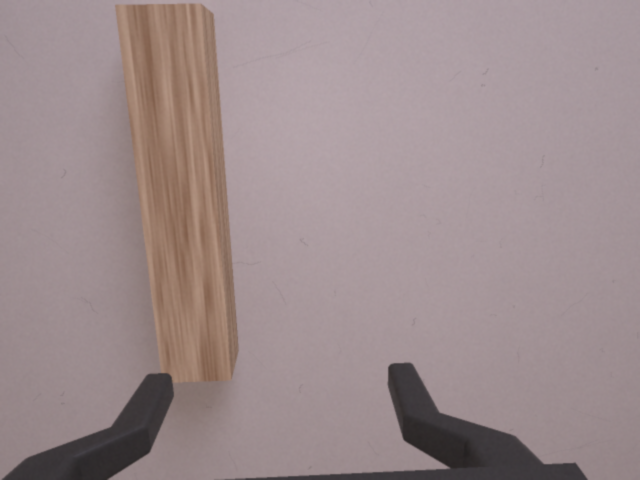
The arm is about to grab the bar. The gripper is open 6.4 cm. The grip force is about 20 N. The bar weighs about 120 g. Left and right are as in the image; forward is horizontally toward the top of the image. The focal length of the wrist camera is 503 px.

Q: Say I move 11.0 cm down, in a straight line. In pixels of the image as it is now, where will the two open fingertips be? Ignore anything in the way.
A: [227, 263] and [353, 258]

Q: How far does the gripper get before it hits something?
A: About 9.7 cm

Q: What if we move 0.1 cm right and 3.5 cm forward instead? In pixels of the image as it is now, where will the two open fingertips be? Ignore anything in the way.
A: [167, 277] and [397, 268]
